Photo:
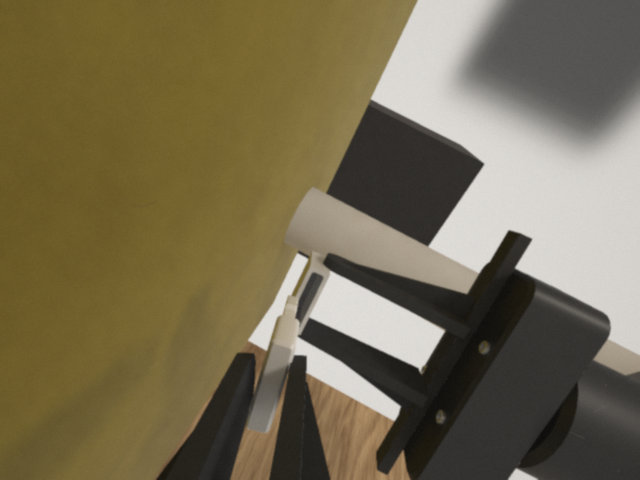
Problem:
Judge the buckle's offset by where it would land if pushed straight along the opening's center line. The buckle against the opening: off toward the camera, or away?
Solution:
away
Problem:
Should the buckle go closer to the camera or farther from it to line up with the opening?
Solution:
Closer
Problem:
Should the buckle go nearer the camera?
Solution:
Yes
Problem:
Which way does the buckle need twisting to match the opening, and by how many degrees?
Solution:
Clockwise, 8°
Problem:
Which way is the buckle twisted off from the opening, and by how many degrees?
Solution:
Counterclockwise, 8°
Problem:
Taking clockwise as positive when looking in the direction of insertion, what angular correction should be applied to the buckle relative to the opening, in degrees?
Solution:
8°
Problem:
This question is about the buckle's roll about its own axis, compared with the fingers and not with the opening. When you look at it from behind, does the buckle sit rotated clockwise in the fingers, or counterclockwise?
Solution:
clockwise
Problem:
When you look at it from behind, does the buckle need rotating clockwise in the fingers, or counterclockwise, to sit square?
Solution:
counterclockwise
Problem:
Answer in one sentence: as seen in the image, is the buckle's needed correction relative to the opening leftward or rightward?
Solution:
Its needed correction is rightward.
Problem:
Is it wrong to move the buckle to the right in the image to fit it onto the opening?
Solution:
No
